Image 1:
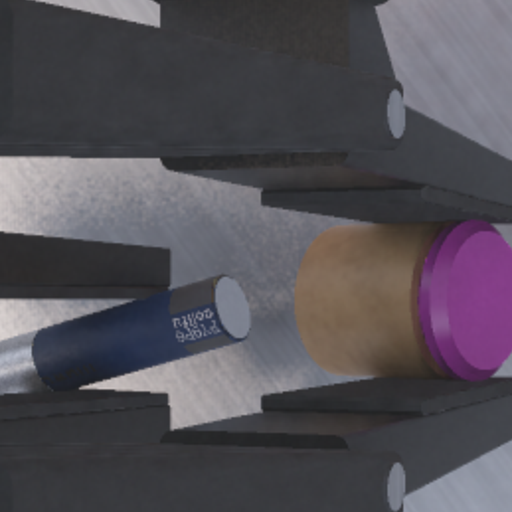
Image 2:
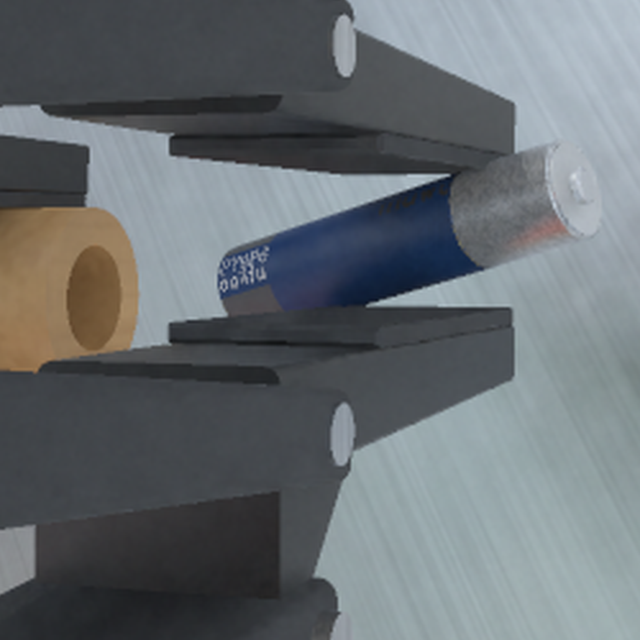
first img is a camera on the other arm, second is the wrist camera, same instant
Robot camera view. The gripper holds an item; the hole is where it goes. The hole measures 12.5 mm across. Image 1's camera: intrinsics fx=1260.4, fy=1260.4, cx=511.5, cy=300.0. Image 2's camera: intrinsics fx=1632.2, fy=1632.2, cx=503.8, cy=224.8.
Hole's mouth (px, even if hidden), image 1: (345, 300)
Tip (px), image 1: (233, 307)
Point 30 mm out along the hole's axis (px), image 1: (195, 300)
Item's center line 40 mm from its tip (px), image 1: (13, 371)
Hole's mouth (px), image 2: (94, 298)
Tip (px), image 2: (247, 291)
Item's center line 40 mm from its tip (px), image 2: (543, 198)
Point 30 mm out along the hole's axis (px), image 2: (333, 301)
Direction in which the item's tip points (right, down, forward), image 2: [-0.82, 0.25, 0.51]
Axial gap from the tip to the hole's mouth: 20 mm
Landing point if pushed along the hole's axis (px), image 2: (87, 289)
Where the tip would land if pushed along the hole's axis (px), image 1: (338, 308)

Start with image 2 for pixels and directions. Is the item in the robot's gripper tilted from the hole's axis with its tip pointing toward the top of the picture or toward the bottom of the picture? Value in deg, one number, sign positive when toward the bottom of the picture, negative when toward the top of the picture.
14

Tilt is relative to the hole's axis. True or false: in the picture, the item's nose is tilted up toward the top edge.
False

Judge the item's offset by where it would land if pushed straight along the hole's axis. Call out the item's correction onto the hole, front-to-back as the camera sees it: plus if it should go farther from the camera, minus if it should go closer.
+2 mm

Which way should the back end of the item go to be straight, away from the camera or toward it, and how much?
Away from the camera, 16 degrees.

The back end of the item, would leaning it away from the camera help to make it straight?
Yes

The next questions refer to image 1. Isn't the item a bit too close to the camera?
Yes

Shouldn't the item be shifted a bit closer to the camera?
No
